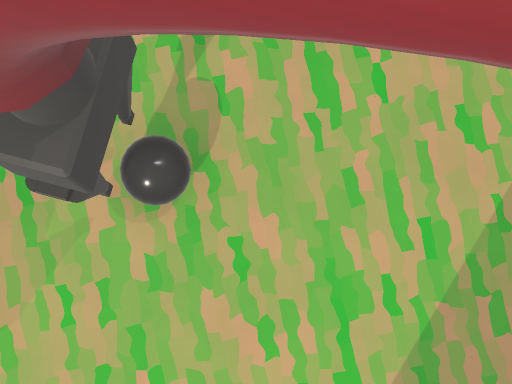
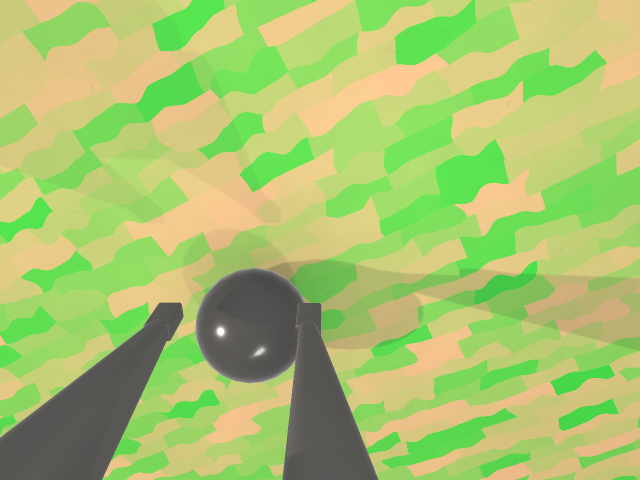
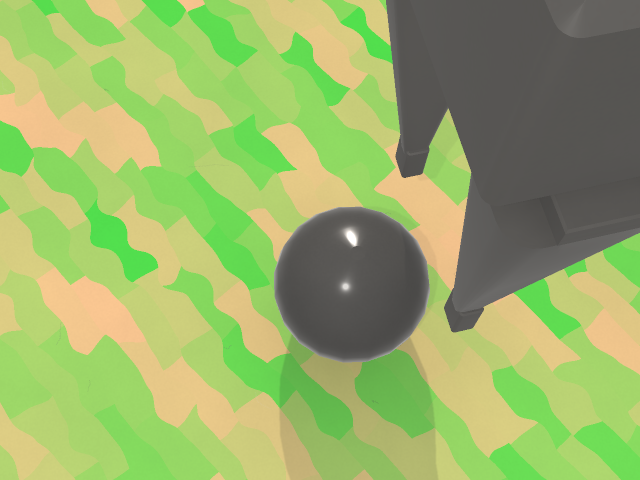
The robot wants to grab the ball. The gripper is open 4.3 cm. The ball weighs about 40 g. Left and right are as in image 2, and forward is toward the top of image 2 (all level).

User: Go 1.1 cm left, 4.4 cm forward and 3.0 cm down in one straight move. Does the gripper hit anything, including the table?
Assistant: No
